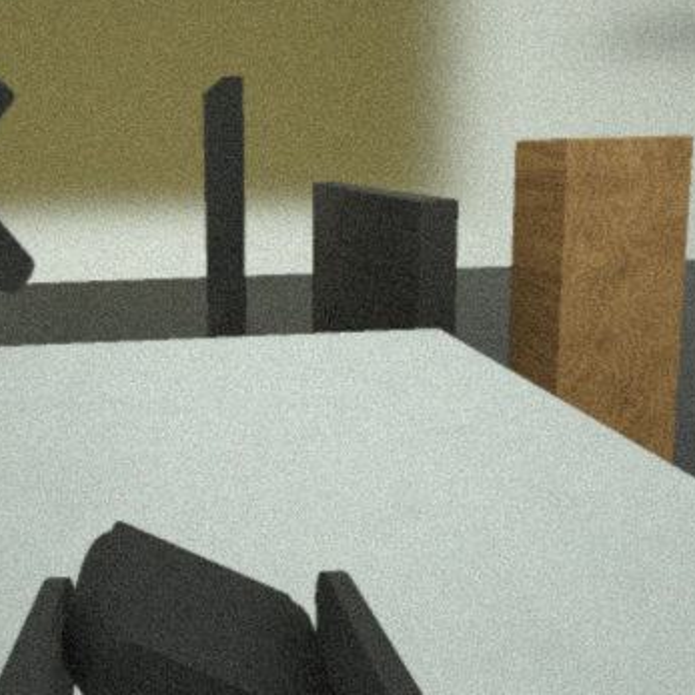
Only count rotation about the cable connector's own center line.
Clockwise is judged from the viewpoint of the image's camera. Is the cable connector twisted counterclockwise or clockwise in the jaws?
Clockwise
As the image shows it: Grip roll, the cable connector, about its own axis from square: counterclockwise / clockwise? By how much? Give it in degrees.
25 degrees clockwise
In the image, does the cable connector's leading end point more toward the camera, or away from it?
Away
